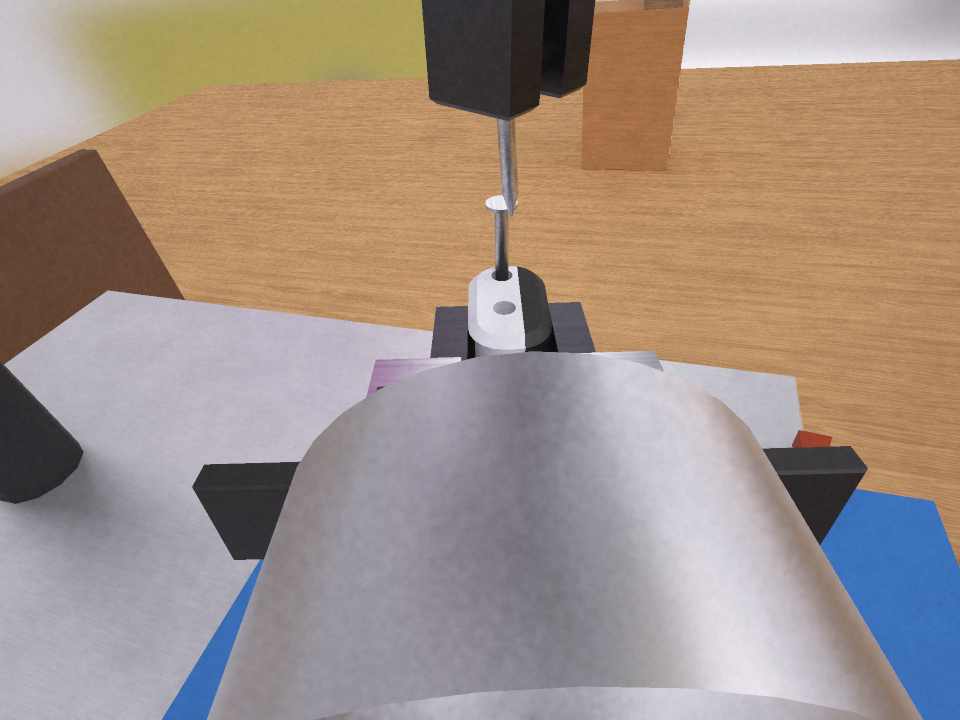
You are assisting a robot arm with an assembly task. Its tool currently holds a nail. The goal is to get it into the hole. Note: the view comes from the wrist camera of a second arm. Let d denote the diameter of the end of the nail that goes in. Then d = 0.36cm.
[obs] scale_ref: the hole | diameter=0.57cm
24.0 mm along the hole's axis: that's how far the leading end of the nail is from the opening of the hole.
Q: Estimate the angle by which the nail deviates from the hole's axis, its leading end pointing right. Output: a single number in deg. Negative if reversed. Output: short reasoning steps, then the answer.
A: Leading end at (511, 215)
10 mm back along its center line: (509, 171)
If it were straight, that would be at (512, 171)
The difference has a component of 3.0 px left
At about 4.84 px/mm, that's 3.0 / 4.84 = 0.6 mm
Its rear end leans asin(0.6 / 10) = 3° that way, so its leading end points right
Answer: 3
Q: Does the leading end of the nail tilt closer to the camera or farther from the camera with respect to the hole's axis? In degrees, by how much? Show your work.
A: Leading end at (511, 215)
10 mm back along its center line: (509, 171)
If it were straight, that would be at (512, 171)
The difference has a component of 0.6 px closer to the camera
At about 1.96 px/mm, that's 0.6 / 1.96 = 0.3 mm
Its rear end leans asin(0.3 / 10) = 2° that way, so its leading end points farther from the camera
Answer: Farther, 2°
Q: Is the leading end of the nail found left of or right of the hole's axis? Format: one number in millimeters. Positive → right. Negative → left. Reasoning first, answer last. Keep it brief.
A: Leading end at (511, 215), hole at (504, 307)
Gap along the axis ≈ 24.0 mm
Pushed straight in, it lands at (511, 304)
Its miss has a component of 6.7 px right
Scale that way ≈ 3.99 px/mm
Offset = 6.7 / 3.99 = 1.7 mm
Answer: 1.7
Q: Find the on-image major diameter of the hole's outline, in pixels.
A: 23 px
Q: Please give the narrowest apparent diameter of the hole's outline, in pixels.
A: 14 px
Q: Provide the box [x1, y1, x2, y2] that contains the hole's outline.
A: [492, 301, 515, 314]
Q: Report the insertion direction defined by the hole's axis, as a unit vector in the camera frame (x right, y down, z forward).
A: [0.04, 0.73, 0.68]
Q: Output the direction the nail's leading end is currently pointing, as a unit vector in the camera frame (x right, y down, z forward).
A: [0.10, 0.71, 0.69]
